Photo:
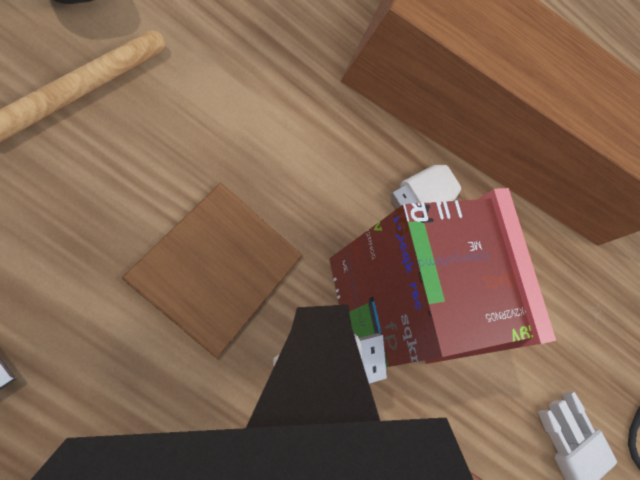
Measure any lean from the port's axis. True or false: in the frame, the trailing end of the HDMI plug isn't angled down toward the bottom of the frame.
False
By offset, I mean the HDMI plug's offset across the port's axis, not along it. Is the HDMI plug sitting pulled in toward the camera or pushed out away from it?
Pulled in toward the camera, 10.9 mm.
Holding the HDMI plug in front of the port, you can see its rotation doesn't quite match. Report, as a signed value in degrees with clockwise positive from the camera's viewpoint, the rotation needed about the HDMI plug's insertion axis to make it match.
-22 degrees
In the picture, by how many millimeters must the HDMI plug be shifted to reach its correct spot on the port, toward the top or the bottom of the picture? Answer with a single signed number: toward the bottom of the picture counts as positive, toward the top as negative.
-12.1 mm
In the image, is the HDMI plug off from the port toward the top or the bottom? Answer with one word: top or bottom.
bottom
